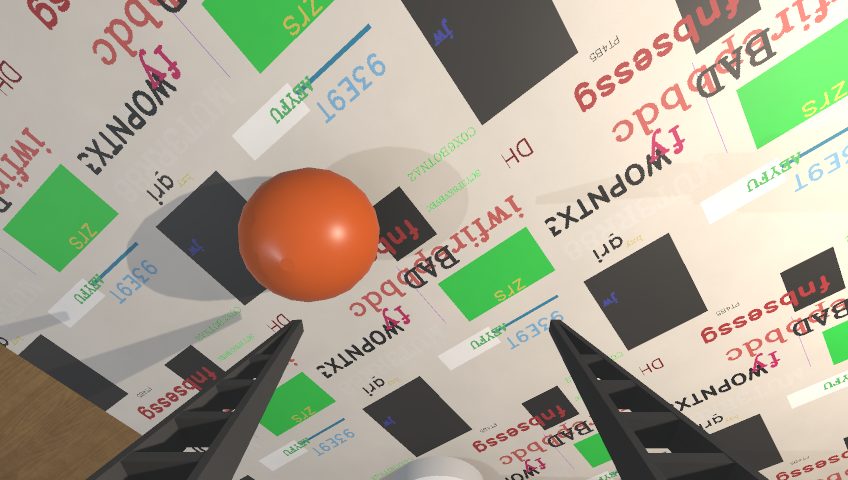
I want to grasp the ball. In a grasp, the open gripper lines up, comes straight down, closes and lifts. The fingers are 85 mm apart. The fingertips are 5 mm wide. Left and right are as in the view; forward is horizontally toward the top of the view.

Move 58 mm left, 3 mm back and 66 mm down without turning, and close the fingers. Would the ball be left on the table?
No

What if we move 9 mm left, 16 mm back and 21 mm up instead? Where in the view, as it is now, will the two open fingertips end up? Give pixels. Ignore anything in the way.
(256, 411) and (536, 411)

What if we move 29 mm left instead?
(220, 325) and (466, 325)

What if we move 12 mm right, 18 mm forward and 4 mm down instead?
(336, 273) and (590, 273)

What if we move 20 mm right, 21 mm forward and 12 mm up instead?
(347, 292) and (644, 292)
